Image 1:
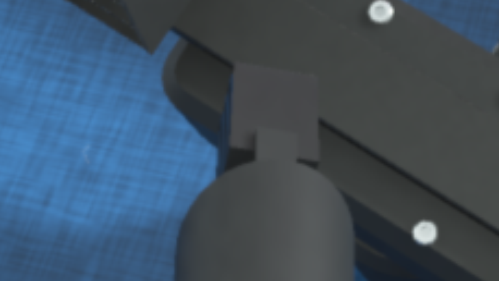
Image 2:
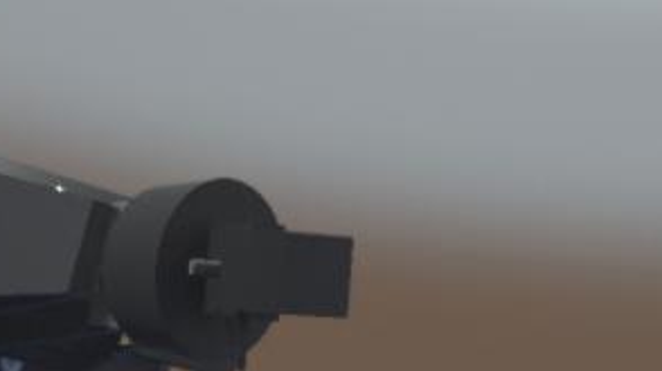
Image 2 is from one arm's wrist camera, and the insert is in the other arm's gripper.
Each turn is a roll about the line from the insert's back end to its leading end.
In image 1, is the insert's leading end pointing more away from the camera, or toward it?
Away

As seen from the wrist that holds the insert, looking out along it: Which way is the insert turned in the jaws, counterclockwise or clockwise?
Clockwise

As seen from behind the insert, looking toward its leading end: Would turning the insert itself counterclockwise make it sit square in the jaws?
Yes

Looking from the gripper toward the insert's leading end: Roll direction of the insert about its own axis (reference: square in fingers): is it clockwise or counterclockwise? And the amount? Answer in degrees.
11° clockwise

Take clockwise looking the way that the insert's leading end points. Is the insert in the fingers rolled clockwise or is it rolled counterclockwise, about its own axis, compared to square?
Clockwise
